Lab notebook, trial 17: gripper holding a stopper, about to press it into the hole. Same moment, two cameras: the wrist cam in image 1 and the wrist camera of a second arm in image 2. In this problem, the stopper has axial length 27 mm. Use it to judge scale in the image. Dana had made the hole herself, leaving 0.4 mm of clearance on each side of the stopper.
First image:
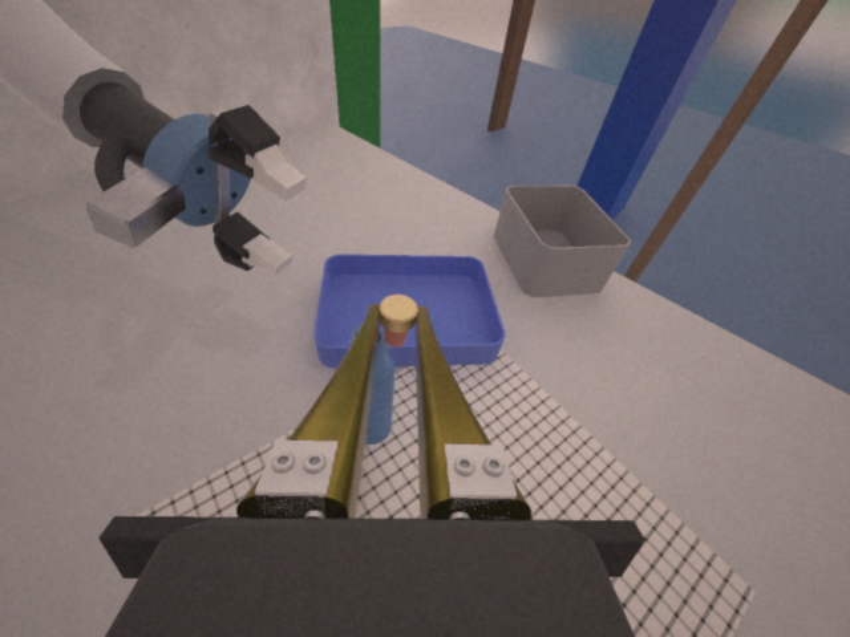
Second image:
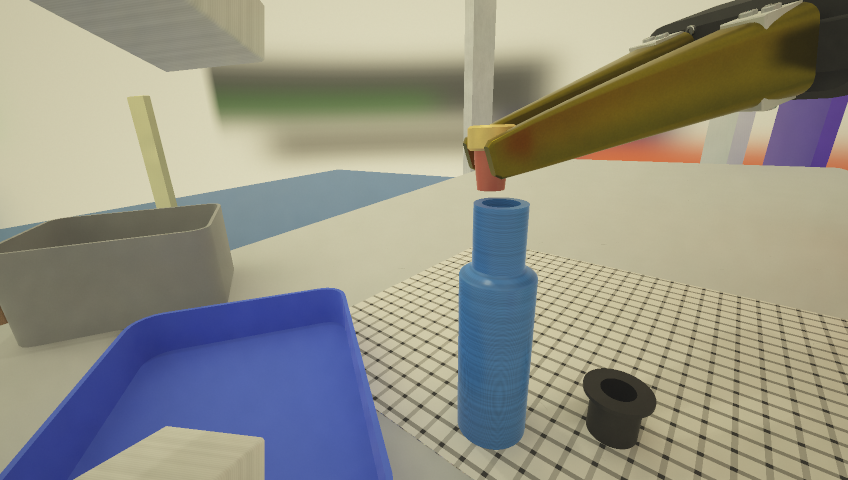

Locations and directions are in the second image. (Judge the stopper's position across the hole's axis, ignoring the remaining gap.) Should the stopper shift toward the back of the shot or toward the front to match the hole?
Toward the front
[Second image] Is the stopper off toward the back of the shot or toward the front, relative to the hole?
Toward the back
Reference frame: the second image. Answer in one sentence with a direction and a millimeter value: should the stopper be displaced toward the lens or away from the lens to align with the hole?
It should be displaced 15.5 mm toward the lens.
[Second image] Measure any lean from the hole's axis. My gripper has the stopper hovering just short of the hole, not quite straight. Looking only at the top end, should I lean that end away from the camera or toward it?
Toward the camera.
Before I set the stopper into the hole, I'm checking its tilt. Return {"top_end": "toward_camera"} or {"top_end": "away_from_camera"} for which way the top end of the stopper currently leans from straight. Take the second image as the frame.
{"top_end": "away_from_camera"}
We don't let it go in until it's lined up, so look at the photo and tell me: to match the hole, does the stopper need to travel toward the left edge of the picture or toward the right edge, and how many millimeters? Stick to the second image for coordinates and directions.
Toward the right edge, 4.6 mm
